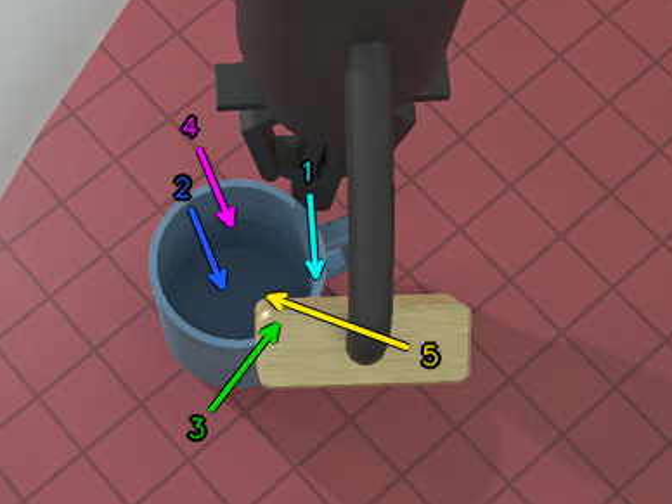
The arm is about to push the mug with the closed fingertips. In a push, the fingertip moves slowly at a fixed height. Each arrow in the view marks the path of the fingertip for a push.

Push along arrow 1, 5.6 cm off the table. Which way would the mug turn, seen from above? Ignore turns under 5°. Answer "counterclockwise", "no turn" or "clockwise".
clockwise
